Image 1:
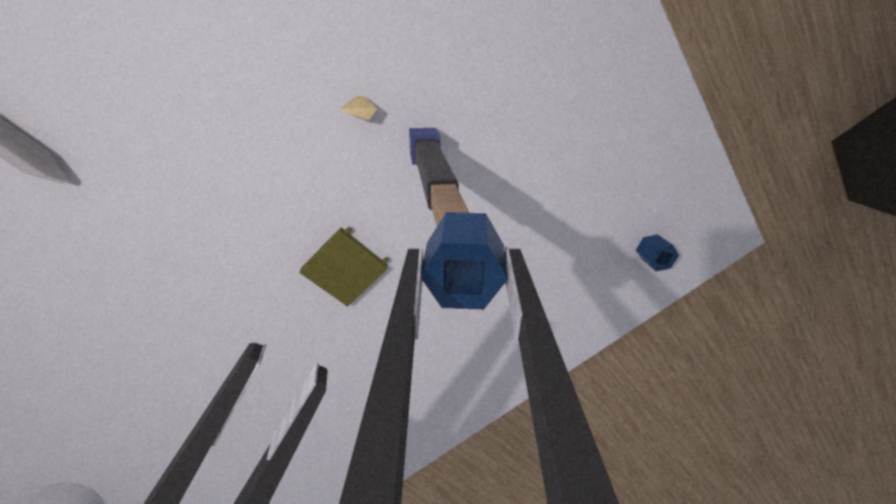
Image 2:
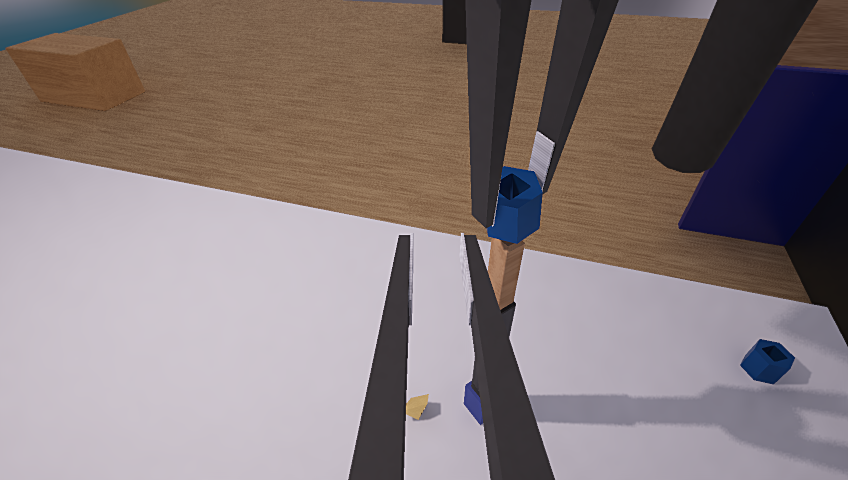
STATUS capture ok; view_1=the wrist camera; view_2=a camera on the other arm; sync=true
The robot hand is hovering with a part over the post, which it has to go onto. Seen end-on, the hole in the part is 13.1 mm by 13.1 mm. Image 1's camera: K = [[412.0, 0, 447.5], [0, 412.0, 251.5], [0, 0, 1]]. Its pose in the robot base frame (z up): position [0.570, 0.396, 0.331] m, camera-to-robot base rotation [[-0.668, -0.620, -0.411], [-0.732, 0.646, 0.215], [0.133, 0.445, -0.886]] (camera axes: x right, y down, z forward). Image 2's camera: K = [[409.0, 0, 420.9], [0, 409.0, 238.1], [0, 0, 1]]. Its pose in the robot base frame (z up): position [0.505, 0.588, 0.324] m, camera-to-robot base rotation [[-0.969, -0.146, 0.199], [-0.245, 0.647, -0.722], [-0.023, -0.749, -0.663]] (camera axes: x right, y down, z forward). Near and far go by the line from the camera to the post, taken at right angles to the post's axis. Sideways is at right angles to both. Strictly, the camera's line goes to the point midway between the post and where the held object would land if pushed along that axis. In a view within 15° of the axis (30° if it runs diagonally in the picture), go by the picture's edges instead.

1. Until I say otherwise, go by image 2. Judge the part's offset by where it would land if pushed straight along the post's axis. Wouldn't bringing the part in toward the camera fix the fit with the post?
Yes

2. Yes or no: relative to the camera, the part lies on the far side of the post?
Yes
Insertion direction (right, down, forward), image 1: [-0.13, -0.44, 0.89]
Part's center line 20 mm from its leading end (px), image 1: (463, 270)
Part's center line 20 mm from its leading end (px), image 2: (510, 193)

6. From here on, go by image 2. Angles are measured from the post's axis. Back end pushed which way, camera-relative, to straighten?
Away from the camera.

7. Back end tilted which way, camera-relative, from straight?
Toward the camera.

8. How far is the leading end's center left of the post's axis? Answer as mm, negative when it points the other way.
0
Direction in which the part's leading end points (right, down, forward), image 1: [0.06, -0.48, 0.87]
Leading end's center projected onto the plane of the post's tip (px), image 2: (508, 236)
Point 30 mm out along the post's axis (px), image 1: (472, 272)
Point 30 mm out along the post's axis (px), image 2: (516, 190)
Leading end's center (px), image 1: (465, 242)
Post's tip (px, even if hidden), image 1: (458, 236)
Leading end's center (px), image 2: (510, 222)
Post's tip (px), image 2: (508, 238)

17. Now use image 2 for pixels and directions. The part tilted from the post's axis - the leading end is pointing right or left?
Right

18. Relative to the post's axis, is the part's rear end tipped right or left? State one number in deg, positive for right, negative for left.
-6
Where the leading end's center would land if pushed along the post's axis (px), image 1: (461, 232)
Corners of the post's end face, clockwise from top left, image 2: (494, 236), (509, 229), (523, 240), (508, 248)
